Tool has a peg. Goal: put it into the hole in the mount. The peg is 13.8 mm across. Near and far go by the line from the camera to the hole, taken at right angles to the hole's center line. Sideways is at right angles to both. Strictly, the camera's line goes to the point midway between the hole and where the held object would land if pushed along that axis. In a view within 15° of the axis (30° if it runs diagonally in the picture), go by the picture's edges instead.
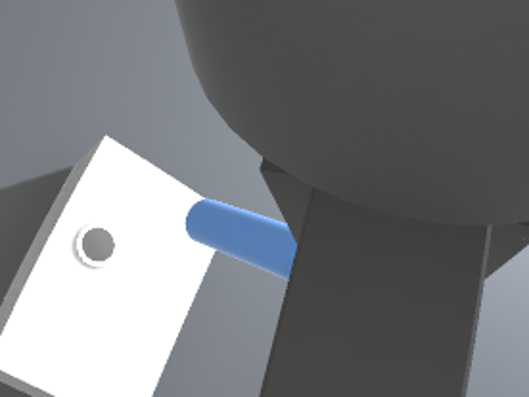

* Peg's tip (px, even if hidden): (200, 219)
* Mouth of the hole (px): (98, 244)
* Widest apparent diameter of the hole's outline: 35 px
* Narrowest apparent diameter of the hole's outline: 33 px
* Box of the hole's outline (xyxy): [81, 227, 114, 261]
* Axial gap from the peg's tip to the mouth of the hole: 86 mm
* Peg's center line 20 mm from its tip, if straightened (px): (234, 204)
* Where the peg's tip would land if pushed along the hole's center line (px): (105, 265)
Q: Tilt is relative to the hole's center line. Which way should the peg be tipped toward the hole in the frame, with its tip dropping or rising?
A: dropping
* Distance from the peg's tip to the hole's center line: 9 mm
